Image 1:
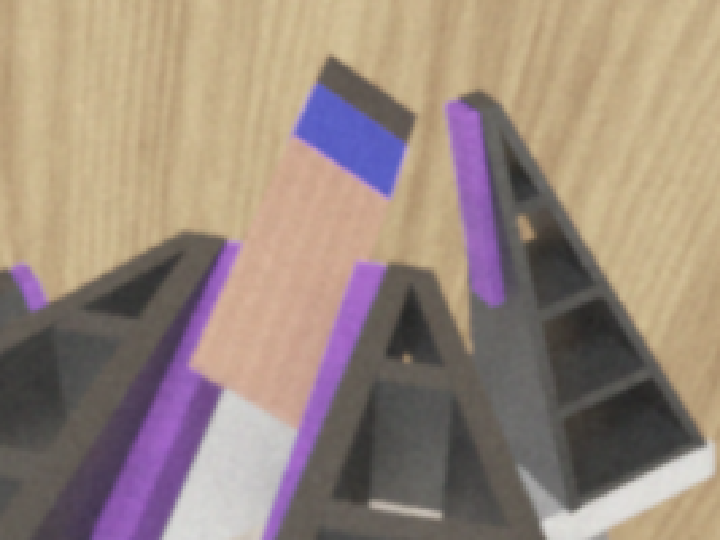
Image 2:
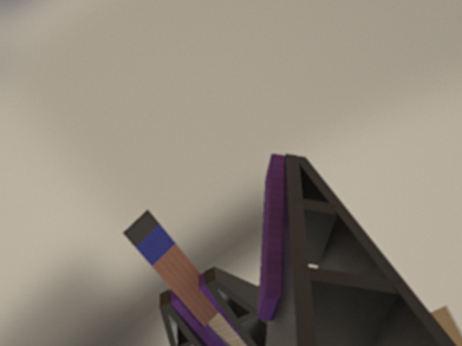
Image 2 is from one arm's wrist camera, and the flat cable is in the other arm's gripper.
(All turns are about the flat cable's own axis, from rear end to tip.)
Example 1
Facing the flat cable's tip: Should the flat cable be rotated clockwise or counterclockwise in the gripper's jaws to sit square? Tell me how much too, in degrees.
clockwise, 30.8°

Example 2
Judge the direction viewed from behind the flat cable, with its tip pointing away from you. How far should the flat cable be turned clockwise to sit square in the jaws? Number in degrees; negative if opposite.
-30.8

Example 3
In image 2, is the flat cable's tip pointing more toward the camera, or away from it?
toward

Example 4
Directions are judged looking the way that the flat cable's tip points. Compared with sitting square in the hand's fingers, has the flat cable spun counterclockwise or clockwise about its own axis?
clockwise
